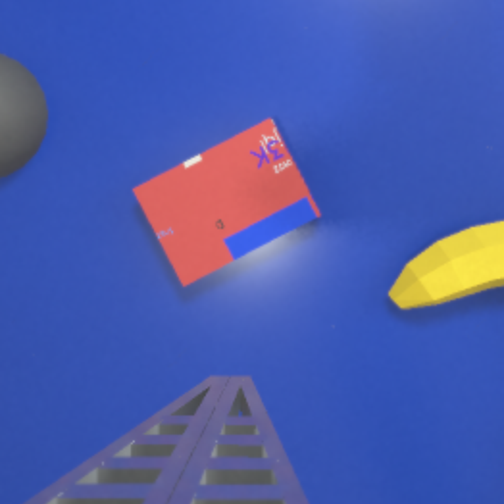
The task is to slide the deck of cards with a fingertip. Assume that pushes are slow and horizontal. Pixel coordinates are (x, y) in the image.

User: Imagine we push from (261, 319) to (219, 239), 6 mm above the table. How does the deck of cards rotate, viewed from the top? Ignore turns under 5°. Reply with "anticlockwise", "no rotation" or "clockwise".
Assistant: clockwise
